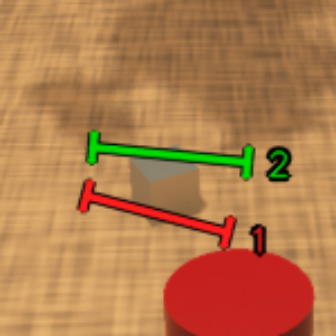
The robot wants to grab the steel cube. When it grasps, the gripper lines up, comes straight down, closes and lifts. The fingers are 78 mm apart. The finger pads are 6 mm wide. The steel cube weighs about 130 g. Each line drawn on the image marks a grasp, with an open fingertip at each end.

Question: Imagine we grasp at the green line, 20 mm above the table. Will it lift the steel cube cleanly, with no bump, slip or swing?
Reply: No
